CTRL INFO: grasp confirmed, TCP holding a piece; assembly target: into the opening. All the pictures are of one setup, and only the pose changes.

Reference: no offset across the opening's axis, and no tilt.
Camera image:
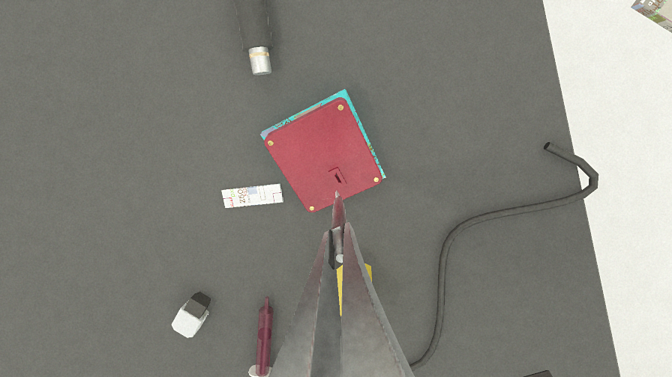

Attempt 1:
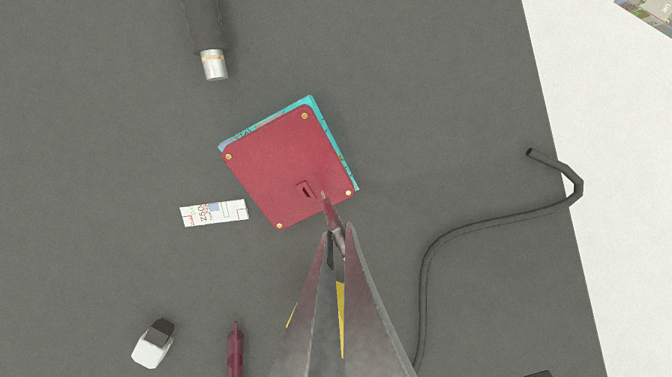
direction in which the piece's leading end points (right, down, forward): [-0.22, -0.49, 0.84]

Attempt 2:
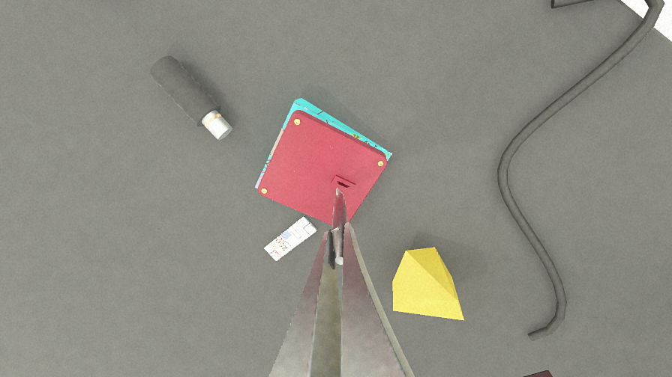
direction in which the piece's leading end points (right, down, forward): [0.01, -0.54, 0.84]

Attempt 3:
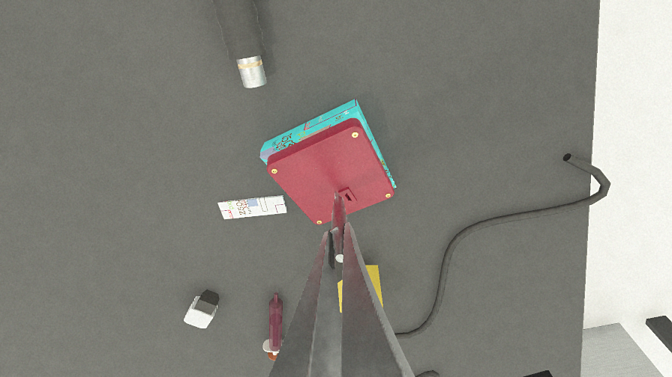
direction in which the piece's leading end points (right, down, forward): [-0.01, -0.49, 0.87]

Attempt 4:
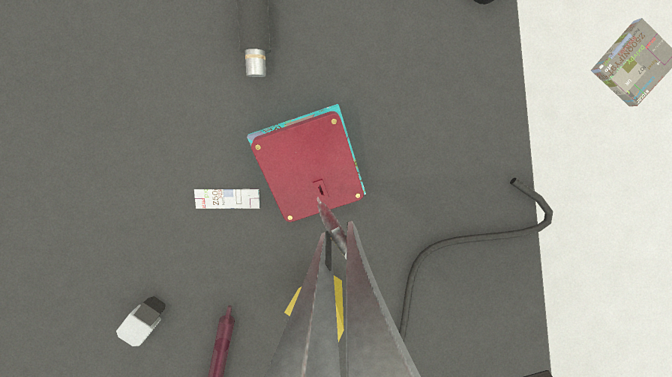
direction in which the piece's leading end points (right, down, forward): [-0.27, -0.40, 0.88]

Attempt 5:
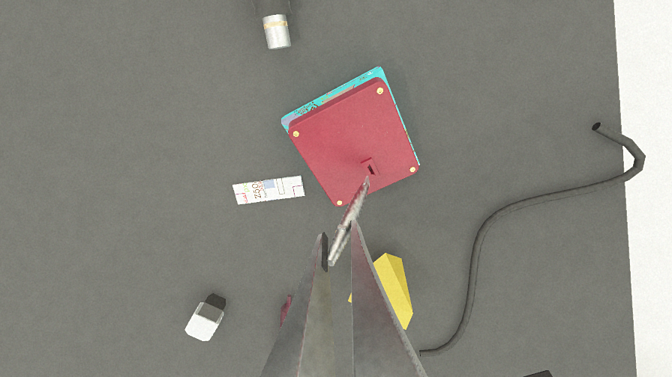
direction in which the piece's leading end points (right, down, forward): [0.36, -0.68, 0.64]

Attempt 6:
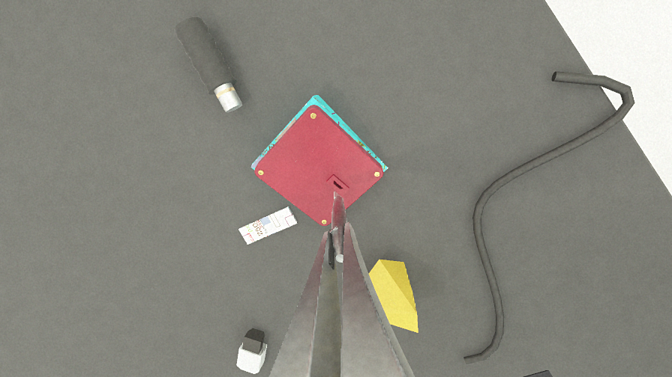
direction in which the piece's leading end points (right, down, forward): [-0.02, -0.48, 0.87]

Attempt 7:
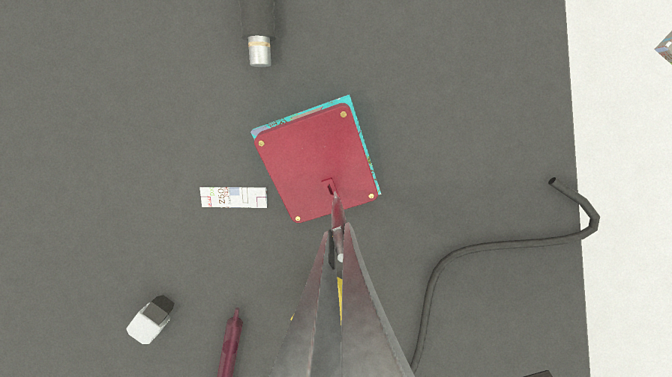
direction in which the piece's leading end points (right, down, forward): [-0.05, -0.47, 0.88]
